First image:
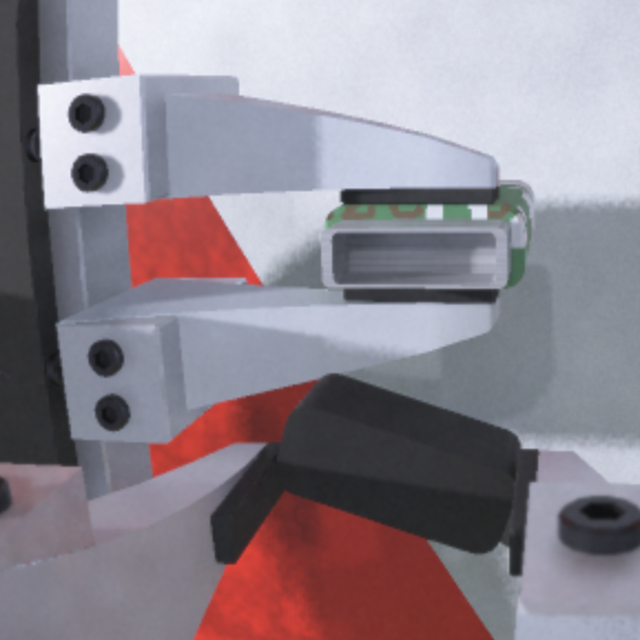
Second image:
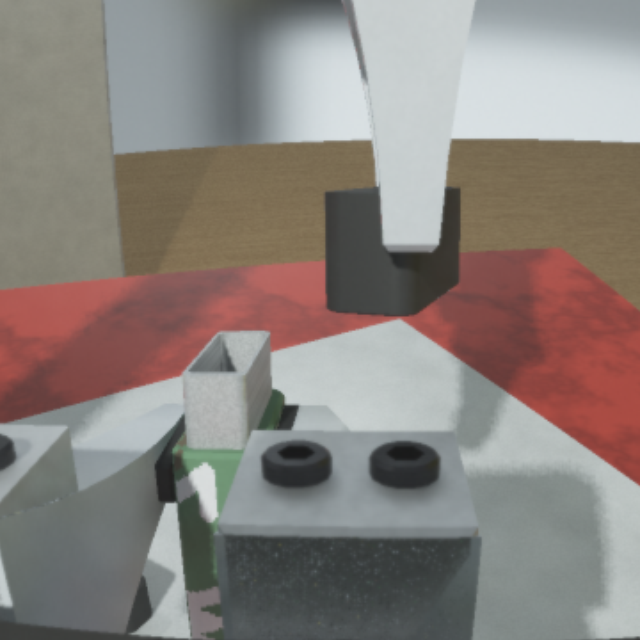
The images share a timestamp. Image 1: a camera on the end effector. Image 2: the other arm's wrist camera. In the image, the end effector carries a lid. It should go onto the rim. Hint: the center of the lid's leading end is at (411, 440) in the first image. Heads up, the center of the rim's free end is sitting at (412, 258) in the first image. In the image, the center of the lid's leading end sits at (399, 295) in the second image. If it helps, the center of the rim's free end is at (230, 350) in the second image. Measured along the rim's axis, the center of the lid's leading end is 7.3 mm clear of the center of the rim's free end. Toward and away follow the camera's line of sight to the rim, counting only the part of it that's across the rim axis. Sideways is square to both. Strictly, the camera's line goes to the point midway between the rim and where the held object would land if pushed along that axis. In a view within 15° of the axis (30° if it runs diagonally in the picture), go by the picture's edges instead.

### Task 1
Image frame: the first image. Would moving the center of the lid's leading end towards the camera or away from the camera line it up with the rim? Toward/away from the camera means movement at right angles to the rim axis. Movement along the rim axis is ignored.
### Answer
Towards
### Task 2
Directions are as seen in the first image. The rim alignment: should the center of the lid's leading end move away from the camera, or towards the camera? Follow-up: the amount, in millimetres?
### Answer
Towards, 18.6 mm
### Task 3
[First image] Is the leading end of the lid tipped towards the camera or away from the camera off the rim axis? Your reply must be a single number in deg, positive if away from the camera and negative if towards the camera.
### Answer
0
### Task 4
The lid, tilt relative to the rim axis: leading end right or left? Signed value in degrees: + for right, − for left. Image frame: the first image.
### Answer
0
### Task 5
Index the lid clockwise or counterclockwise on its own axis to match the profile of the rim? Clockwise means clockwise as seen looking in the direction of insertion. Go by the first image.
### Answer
Counterclockwise
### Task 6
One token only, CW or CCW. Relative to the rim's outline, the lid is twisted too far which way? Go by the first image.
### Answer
CW
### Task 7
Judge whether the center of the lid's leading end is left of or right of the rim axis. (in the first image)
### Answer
Right
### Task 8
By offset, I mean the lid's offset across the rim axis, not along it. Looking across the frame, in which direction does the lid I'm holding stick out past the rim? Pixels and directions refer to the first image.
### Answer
To the right.
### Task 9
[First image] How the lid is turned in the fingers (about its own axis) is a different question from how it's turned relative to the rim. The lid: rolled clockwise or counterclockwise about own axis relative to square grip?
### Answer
Clockwise
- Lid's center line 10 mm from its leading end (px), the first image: (398, 470)
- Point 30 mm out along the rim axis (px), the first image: (366, 308)
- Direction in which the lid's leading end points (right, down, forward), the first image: [0.05, -0.33, 0.94]
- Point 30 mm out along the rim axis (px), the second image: (223, 119)
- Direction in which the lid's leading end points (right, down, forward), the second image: [0.01, 0.96, 0.27]
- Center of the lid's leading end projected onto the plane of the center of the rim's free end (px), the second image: (398, 350)
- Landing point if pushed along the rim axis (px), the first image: (419, 421)
